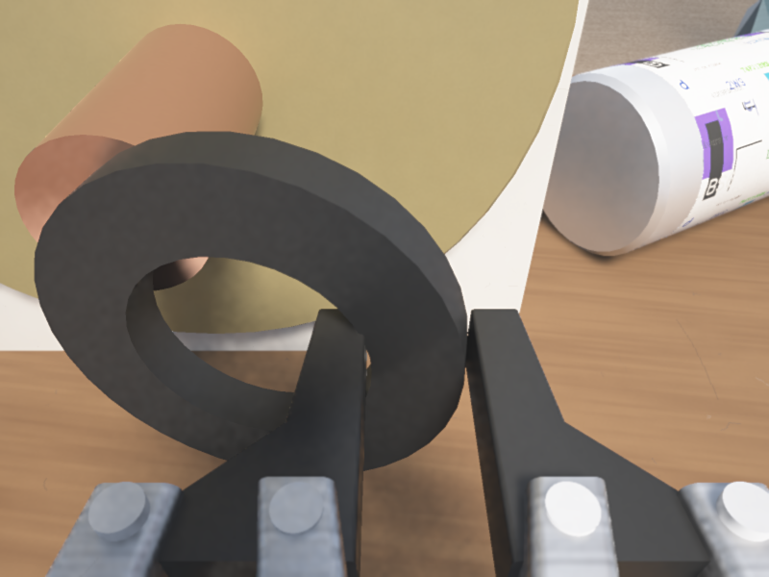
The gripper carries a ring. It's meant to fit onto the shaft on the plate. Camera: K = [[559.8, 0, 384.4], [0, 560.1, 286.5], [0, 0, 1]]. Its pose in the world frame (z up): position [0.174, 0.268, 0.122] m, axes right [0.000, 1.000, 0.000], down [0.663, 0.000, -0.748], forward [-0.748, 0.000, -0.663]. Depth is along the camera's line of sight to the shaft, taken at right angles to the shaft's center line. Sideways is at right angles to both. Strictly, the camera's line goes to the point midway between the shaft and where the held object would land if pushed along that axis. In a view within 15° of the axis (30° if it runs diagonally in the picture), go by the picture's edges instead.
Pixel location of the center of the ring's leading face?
(266, 317)

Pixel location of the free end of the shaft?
(116, 221)

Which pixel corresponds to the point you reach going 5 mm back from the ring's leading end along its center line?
(254, 343)

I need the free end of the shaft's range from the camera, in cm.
8.4 cm

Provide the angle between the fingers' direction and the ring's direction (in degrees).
9.3

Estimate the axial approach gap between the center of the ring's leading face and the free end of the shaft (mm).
6.3

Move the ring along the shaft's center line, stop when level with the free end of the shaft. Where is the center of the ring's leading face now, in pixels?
(273, 287)

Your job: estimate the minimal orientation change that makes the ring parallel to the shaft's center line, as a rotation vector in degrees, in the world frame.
[0, 0, 9]

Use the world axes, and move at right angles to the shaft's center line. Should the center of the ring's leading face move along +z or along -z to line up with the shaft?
+z

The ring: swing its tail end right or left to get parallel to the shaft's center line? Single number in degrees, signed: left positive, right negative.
-8.4

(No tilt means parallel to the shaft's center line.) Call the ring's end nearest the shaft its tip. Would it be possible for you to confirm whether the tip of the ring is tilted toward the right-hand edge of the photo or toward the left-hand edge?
It is tilted toward the right-hand edge.

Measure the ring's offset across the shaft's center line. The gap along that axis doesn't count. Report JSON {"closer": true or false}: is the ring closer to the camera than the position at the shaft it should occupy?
{"closer": false}

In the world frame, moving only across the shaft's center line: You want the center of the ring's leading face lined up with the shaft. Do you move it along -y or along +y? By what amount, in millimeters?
19.5 mm -y

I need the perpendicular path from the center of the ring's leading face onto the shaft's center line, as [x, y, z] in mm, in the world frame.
[0.0, -19.5, 11.8]
